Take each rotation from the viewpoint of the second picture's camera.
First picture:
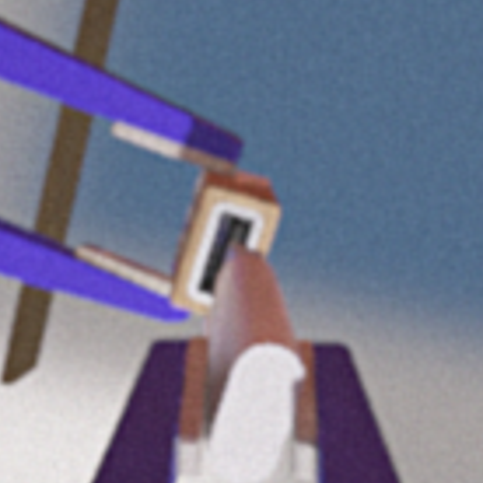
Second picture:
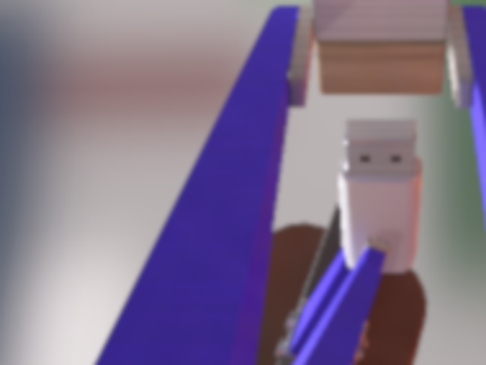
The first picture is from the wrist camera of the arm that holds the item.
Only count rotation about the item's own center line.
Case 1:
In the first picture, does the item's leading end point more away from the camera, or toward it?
Away

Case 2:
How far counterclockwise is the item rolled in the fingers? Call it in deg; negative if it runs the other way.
+16.4
